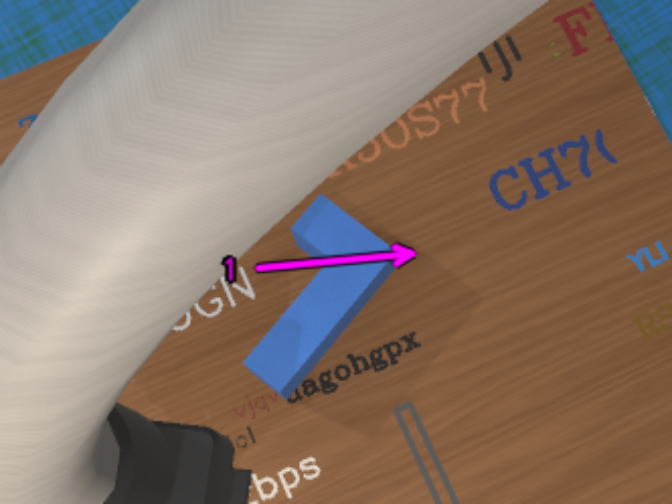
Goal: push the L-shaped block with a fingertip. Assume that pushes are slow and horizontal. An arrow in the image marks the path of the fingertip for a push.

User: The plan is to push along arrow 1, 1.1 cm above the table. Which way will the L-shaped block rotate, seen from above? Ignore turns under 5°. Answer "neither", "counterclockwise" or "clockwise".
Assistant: clockwise
